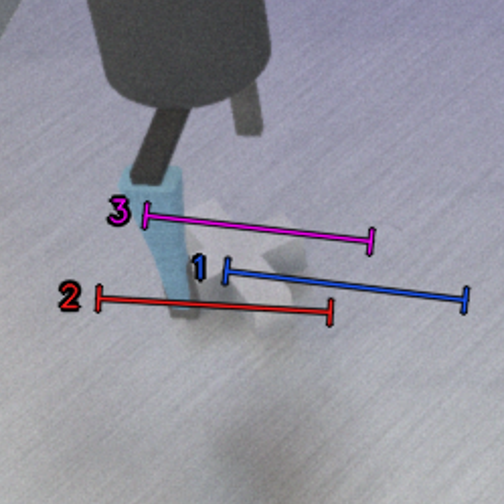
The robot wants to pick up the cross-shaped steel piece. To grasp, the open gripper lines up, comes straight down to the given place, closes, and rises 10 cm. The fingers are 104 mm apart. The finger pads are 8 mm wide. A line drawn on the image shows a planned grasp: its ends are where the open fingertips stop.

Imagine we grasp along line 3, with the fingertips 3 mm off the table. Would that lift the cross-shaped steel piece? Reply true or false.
false
